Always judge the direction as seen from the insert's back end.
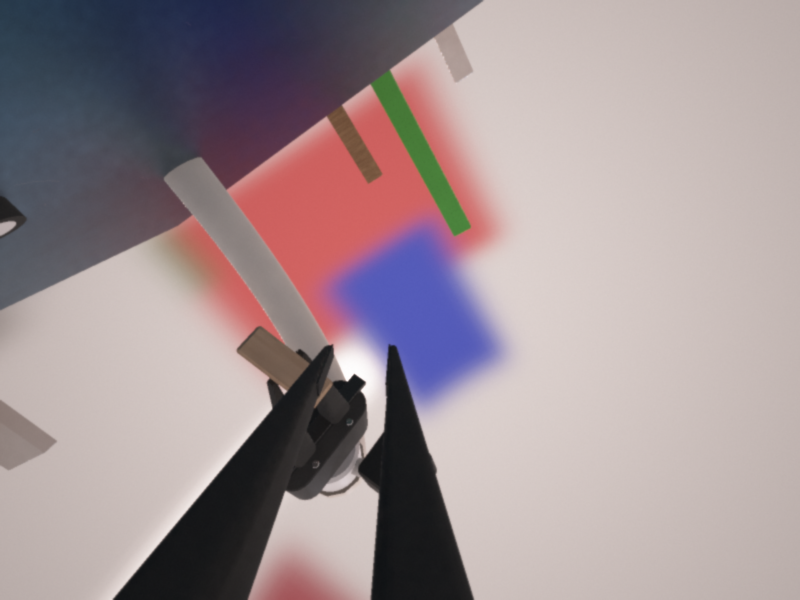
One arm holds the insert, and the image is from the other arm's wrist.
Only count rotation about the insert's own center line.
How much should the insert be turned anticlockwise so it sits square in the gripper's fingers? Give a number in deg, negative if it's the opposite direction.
4
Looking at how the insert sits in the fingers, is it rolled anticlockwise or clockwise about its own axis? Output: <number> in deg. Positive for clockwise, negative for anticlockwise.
4
